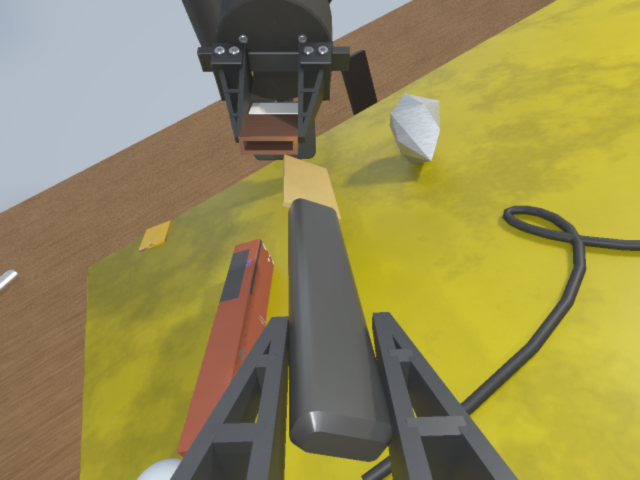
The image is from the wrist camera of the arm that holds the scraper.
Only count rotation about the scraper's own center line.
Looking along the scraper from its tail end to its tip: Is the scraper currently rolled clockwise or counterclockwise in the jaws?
clockwise
